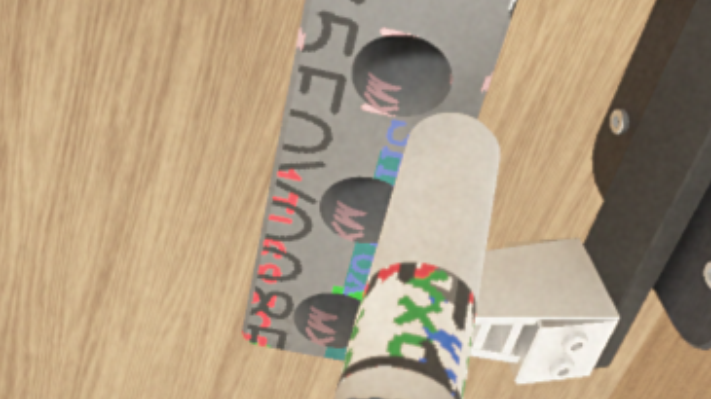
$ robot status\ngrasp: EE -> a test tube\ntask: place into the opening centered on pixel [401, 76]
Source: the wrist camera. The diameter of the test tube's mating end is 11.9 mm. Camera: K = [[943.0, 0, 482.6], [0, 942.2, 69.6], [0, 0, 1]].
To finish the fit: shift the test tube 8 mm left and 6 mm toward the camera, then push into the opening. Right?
Not yet. Swing the test tube's rear end 6° right, pivoting on its tip. Then make that move, and push it straight in.
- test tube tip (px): (454, 145)
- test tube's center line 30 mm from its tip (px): (413, 332)
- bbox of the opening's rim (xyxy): [351, 34, 452, 116]
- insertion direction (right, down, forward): [0.01, -0.57, 0.82]
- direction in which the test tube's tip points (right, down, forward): [0.11, -0.57, 0.82]
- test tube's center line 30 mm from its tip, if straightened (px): (442, 333)
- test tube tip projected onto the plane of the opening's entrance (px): (456, 117)
